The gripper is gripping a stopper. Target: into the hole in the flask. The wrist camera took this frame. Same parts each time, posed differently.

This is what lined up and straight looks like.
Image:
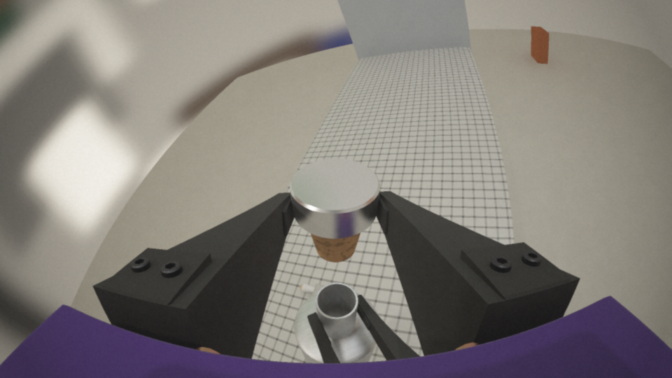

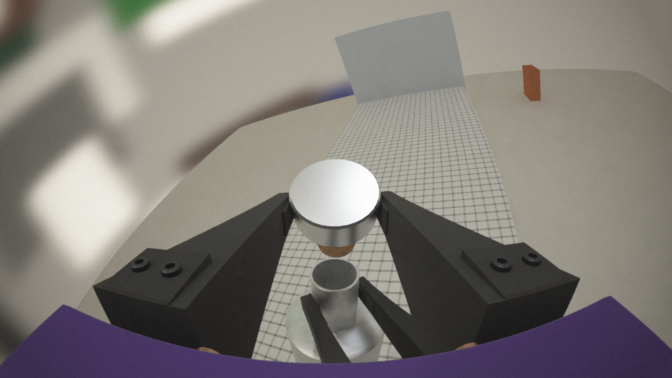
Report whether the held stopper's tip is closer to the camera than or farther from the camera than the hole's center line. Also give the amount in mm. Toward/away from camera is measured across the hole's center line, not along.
Closer, 2.6 mm
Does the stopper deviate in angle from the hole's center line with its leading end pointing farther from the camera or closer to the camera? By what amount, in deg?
Farther, 23°

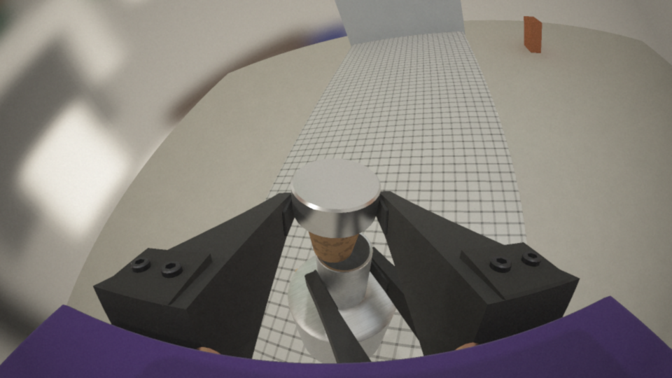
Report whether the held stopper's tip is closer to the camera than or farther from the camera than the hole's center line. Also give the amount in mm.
Farther, 0.7 mm
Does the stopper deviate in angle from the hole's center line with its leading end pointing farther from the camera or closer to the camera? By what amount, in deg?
Closer, 1°

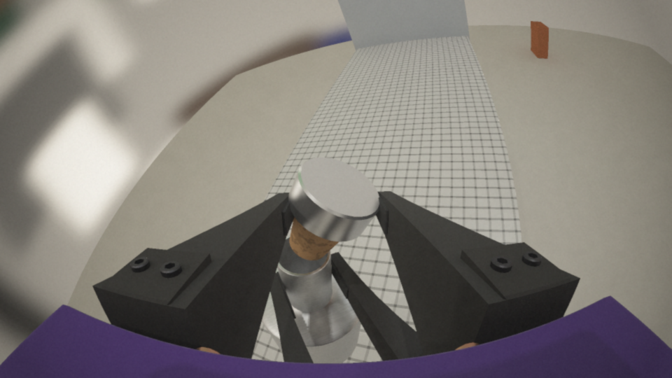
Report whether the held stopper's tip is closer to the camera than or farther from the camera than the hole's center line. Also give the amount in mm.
Farther, 1.2 mm
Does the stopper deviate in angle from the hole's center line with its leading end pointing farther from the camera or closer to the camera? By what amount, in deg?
Farther, 6°

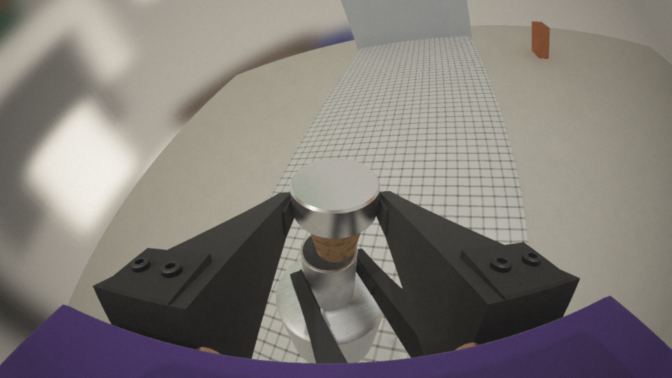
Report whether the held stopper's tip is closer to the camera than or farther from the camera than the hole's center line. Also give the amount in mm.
Farther, 1.3 mm
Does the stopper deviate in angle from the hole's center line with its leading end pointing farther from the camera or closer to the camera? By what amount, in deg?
0°

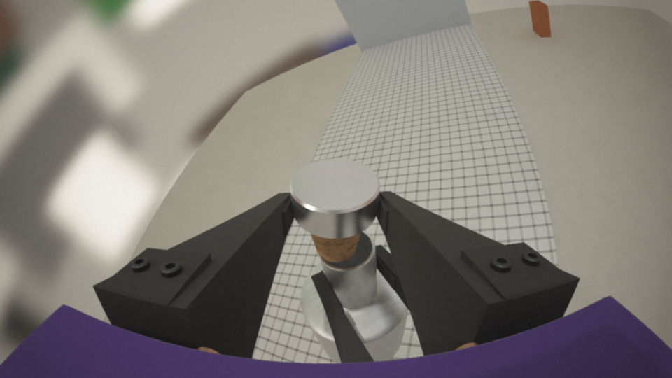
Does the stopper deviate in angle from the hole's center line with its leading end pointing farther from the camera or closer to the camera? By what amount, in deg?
Farther, 2°
